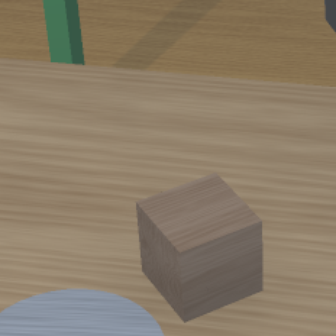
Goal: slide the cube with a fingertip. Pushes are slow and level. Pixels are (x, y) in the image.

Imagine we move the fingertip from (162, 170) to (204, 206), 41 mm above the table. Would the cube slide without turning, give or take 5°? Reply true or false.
false
